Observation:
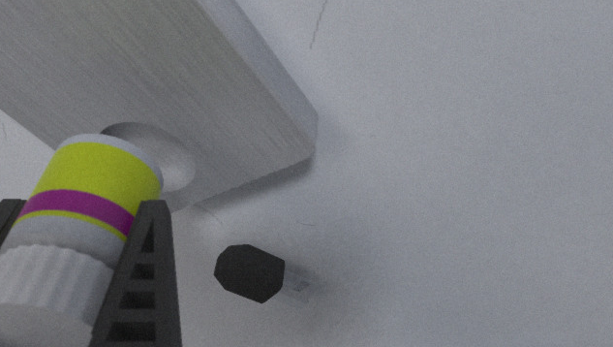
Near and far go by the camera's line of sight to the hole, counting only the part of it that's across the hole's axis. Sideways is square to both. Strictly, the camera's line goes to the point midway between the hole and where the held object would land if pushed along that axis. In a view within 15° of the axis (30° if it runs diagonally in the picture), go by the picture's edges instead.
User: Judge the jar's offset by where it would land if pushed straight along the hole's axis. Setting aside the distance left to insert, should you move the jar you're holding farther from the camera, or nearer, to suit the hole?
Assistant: Farther
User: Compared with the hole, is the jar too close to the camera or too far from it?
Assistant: Too close
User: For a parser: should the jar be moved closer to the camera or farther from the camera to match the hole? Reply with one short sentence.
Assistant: It should be moved farther from the camera.
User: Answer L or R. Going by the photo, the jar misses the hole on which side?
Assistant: L
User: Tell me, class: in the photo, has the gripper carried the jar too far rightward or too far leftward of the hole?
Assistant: It has carried it too far leftward.
